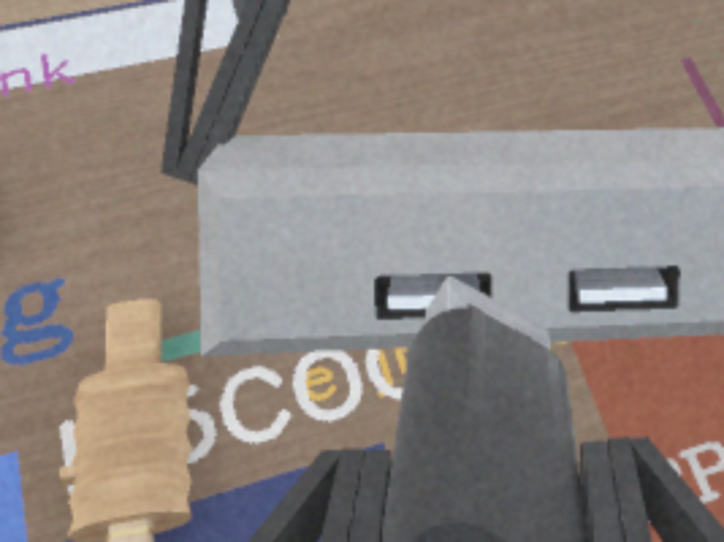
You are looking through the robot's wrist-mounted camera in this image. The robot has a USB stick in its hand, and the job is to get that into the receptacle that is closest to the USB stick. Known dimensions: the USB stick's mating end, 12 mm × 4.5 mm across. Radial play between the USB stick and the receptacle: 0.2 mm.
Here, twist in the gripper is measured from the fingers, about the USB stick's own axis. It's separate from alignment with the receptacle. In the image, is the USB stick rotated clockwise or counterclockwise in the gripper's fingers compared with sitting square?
clockwise

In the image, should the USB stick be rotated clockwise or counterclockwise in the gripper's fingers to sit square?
counterclockwise

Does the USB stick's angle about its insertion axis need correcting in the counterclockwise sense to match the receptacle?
Yes.

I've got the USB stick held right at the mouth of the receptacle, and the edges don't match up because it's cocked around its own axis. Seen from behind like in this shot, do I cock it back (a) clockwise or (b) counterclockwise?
b

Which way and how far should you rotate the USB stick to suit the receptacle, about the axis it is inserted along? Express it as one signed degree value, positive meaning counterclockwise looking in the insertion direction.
+32°

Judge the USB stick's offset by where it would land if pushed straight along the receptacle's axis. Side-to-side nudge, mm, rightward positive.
-5.5 mm

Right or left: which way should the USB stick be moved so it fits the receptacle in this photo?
left

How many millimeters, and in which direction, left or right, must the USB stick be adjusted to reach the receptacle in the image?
5.5 mm, left

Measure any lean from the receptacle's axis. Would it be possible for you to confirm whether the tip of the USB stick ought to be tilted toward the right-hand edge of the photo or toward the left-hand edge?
It ought to be tilted toward the left-hand edge.

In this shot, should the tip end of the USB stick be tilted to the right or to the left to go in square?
It should be tilted to the left.

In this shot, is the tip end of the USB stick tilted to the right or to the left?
It's tilted to the right.

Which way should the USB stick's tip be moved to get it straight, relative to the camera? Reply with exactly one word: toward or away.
away
